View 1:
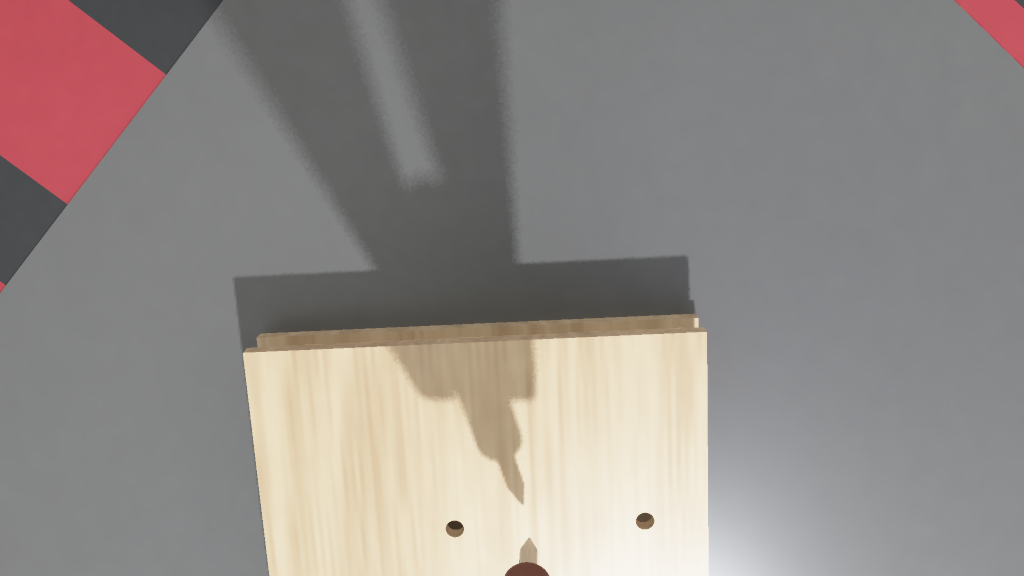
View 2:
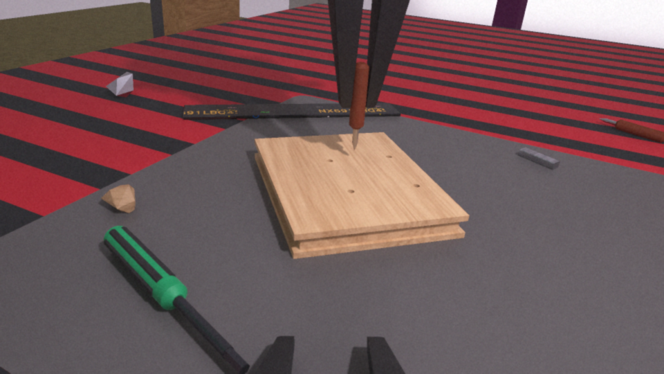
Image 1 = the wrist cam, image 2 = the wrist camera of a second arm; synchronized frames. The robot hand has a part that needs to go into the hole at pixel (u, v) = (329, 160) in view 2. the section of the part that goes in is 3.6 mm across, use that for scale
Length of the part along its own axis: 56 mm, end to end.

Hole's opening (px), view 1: (454, 528)
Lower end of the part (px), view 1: (529, 538)
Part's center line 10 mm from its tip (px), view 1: (528, 563)
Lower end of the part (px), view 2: (354, 150)
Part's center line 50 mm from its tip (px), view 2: (360, 72)
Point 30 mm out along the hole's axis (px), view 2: (333, 115)
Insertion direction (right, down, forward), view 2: [-0.06, 0.88, 0.46]
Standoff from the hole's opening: 6.1 mm
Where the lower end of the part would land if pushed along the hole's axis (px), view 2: (353, 159)
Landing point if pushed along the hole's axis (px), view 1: (529, 525)
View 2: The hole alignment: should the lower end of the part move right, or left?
Left
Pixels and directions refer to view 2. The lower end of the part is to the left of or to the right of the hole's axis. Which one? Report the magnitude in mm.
Right, 14.8 mm
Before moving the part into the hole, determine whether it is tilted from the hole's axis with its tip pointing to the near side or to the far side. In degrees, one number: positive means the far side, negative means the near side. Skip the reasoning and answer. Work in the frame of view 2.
+2
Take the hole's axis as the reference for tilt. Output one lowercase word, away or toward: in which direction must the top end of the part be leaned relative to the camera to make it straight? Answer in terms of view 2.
away
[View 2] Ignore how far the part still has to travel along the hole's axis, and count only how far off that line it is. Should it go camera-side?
Yes.
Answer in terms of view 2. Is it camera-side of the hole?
No.
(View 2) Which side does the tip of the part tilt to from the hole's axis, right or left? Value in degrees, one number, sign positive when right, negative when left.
+1
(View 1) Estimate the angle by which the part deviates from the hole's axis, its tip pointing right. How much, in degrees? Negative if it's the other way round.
+1
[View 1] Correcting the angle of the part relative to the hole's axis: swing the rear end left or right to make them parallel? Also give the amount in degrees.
Right, 1°
